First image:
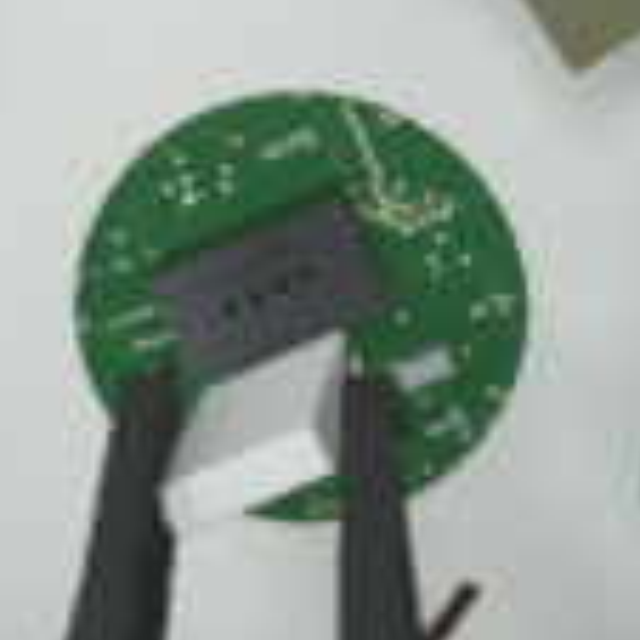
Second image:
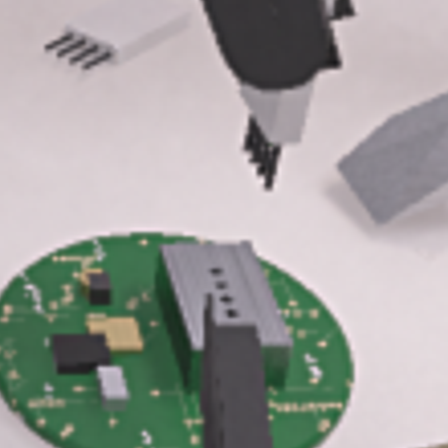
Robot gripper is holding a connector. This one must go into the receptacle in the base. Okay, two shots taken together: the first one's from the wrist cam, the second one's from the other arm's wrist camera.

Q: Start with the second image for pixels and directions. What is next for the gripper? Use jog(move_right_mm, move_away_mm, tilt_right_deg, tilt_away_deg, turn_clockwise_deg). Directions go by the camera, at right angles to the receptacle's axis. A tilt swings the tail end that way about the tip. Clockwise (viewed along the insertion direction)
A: jog(-1.8, 4.4, -3, -4, 2)
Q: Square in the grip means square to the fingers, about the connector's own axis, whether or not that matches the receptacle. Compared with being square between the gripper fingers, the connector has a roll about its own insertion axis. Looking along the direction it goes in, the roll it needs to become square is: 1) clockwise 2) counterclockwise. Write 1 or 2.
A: 1
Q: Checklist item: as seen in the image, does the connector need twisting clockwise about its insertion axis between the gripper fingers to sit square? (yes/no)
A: Yes
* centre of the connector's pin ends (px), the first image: (294, 352)
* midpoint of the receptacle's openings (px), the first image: (269, 292)
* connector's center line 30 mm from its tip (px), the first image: (250, 462)
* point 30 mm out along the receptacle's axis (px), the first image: (251, 384)
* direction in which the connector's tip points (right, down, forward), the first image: [0.08, -0.22, 0.97]
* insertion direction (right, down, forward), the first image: [0.00, -0.26, 0.97]
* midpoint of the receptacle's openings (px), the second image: (223, 291)
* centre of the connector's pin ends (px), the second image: (256, 169)
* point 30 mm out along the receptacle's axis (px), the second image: (251, 130)
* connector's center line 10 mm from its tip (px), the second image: (270, 108)
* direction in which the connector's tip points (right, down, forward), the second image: [-0.15, 0.86, 0.48]
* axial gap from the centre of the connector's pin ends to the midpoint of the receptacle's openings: 26.4 mm
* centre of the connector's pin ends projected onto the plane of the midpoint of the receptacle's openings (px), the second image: (232, 310)
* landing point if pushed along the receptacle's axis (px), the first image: (304, 276)
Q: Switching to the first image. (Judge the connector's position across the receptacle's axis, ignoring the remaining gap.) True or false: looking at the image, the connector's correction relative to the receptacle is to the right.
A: False
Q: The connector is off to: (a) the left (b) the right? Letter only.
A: b
